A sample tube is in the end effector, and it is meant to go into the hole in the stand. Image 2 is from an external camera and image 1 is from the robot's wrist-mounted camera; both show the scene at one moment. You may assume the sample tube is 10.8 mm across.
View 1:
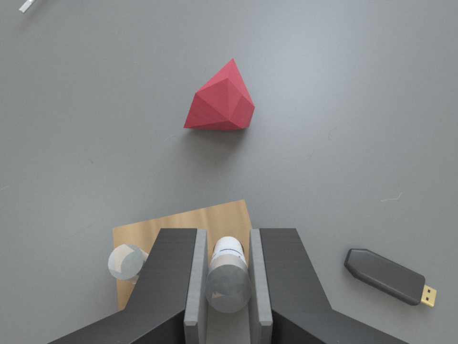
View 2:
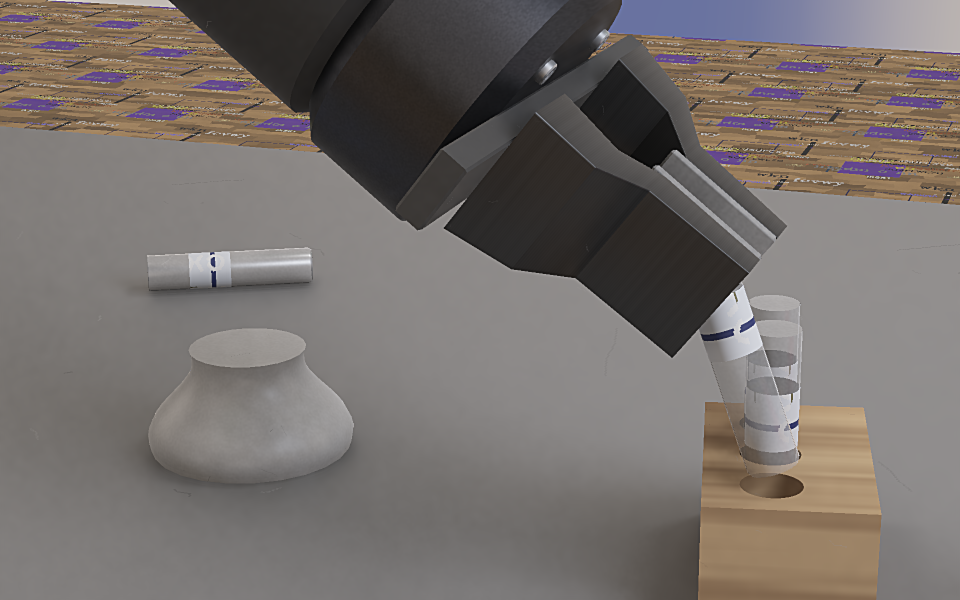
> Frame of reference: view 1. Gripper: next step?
Swing the sample tube's top 20° toward the top of the picture, pivoting on its tip. Then guide it straight in.
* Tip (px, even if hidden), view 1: (228, 250)
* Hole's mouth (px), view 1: (228, 252)
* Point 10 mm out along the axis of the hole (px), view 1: (228, 247)
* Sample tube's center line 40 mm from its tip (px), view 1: (228, 277)
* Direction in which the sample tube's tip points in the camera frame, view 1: [0.00, 0.08, 1.00]
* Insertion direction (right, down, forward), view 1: [-0.01, 0.42, 0.91]
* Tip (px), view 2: (774, 467)
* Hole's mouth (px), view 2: (771, 485)
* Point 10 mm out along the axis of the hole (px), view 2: (773, 438)
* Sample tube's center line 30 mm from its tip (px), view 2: (727, 326)
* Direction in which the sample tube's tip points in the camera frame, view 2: [0.33, 0.93, 0.17]
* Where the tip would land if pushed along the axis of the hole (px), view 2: (773, 485)
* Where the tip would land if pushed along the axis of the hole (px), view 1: (228, 251)
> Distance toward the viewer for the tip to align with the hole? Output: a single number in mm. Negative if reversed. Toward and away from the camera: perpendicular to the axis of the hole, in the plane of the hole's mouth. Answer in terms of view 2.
0.1
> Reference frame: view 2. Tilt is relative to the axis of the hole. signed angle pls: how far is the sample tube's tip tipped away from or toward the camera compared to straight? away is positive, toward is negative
-5°
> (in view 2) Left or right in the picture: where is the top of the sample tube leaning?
Left
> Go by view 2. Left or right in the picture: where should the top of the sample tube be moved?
Right
